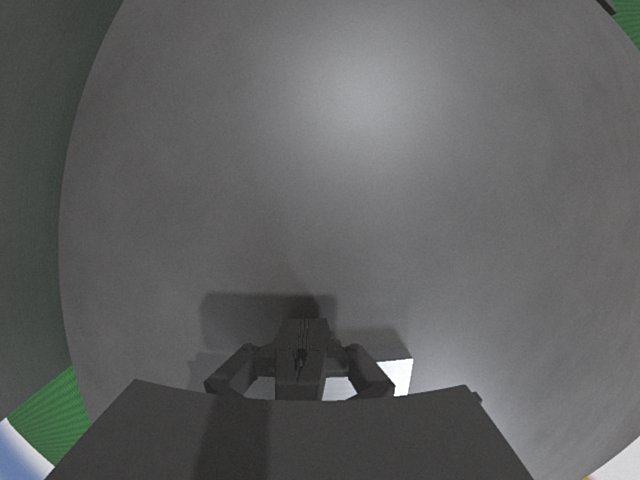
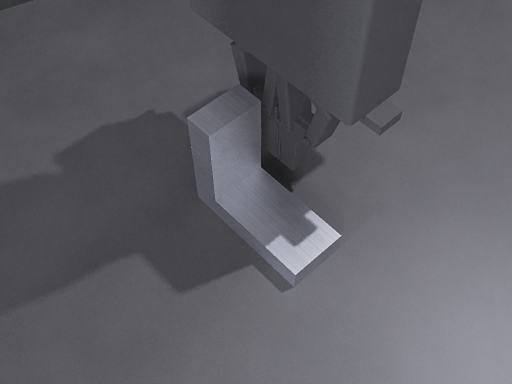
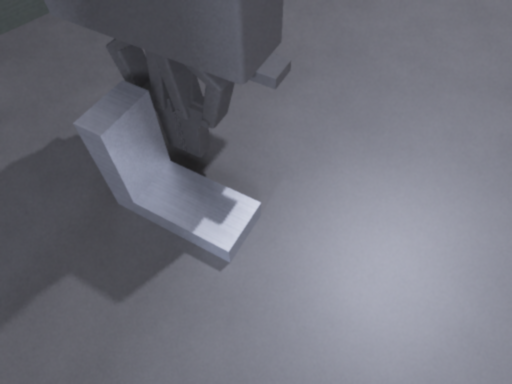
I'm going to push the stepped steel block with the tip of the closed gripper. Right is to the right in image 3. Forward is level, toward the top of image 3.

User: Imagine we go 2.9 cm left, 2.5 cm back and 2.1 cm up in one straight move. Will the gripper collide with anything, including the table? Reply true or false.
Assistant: true
